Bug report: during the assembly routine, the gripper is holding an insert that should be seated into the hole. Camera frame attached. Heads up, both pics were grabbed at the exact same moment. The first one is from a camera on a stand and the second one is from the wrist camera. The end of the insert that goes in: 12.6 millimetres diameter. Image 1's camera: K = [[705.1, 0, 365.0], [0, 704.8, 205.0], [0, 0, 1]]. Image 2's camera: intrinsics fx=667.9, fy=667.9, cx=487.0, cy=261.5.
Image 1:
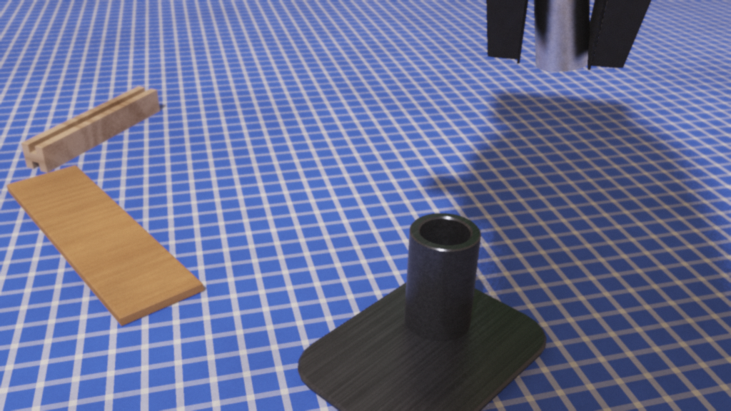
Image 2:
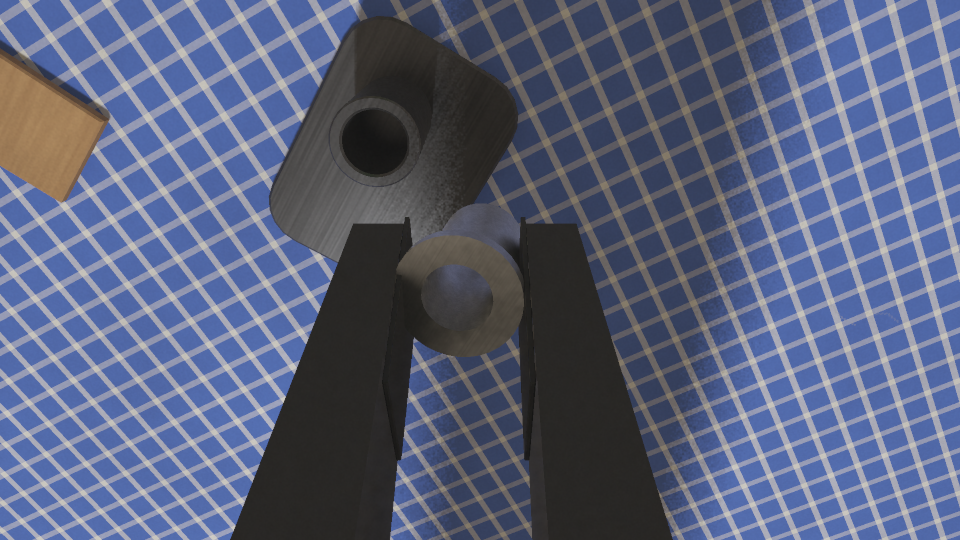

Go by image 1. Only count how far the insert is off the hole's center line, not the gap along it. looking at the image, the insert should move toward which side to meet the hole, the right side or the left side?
the left side

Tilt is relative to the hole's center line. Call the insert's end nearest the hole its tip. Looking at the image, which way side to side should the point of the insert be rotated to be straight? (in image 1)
Left

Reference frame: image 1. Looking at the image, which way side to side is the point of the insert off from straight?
Right

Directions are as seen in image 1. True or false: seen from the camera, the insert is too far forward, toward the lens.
True

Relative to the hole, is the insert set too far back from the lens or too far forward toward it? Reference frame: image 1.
Too far forward toward the lens, 3 mm.
